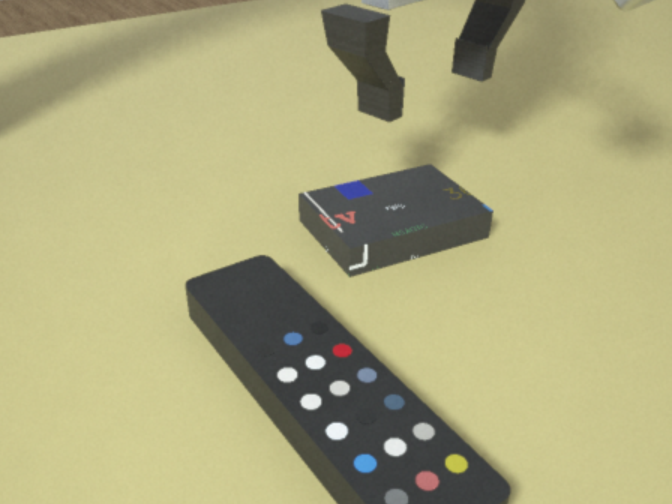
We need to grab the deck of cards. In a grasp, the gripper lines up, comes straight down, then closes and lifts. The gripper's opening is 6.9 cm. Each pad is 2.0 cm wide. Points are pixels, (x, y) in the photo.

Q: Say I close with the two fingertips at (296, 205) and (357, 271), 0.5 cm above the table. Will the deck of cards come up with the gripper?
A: Yes.
